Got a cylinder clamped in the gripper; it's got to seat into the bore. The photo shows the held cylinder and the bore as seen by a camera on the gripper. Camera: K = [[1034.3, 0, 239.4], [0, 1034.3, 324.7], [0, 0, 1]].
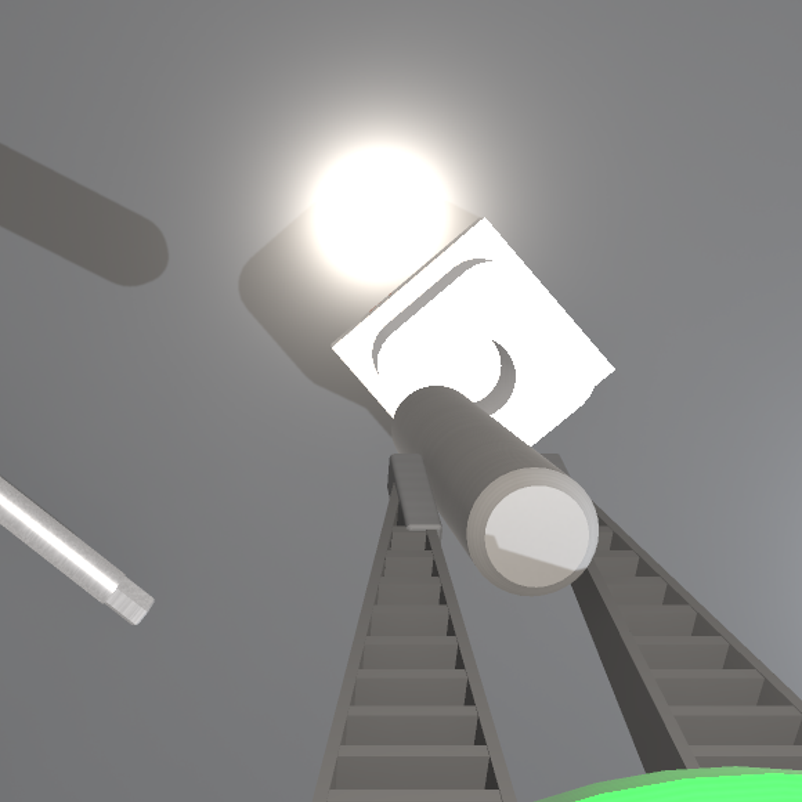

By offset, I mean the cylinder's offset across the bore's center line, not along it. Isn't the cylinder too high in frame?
No
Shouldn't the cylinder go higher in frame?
Yes
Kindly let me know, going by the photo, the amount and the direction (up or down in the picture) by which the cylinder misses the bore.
Down, 6.2 mm
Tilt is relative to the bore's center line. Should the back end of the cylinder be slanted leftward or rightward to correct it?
It should be slanted leftward.
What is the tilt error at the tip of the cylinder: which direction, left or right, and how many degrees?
Left, 3°
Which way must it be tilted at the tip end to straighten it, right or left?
right
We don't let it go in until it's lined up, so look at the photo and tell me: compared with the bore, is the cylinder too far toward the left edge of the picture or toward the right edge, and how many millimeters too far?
Toward the left edge, 12.3 mm
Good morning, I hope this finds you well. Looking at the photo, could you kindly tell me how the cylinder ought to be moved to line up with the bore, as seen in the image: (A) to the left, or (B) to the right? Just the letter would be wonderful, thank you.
B
